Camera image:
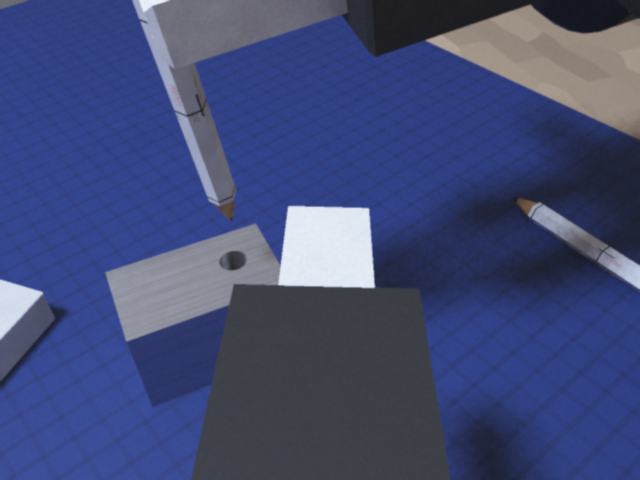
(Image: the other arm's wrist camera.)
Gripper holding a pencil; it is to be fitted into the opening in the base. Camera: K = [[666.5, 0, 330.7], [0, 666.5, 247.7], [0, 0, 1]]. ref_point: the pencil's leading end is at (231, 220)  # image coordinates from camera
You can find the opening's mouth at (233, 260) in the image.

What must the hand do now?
Tilt the pencil's upper end 6° right and 8° away from the camera, pivoting on its leading end. Shift the pencil 1.7 mm left and 2.9 mm away from the camera. Then guide it straight in.
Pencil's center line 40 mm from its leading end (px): (192, 109)
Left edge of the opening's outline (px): (219, 263)
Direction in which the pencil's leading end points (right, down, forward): [0.11, 0.61, 0.79]
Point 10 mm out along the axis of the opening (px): (228, 235)
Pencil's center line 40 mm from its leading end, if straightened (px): (207, 92)
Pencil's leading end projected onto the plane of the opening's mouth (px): (240, 266)
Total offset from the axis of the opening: 3.3 mm
